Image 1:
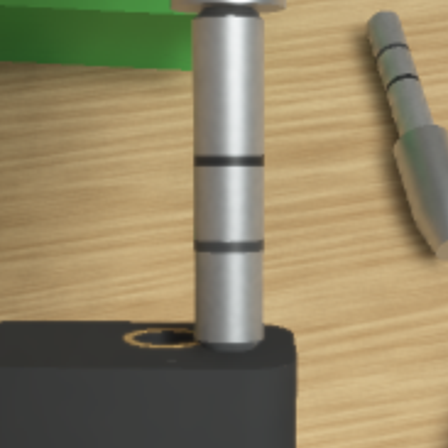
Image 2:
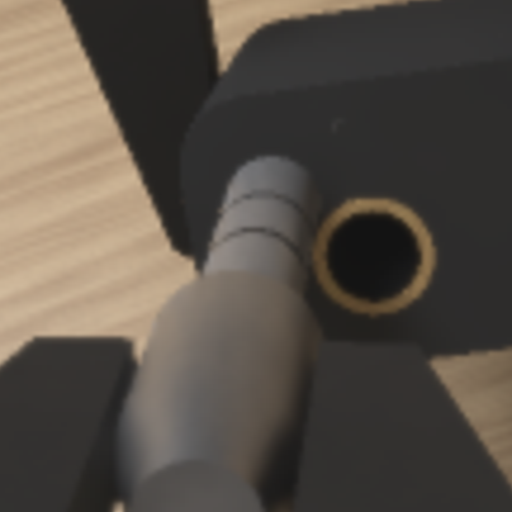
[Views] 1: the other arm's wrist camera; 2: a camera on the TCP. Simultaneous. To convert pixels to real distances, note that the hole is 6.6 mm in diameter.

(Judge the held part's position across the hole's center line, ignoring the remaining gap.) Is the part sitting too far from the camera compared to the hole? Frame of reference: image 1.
No
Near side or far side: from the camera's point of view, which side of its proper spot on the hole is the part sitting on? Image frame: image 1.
Near side
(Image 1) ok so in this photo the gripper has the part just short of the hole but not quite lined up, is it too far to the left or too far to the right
too far to the right
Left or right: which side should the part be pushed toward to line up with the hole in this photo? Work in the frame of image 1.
left
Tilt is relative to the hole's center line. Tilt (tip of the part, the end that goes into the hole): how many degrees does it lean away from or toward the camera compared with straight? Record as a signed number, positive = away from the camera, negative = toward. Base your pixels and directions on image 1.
-4°
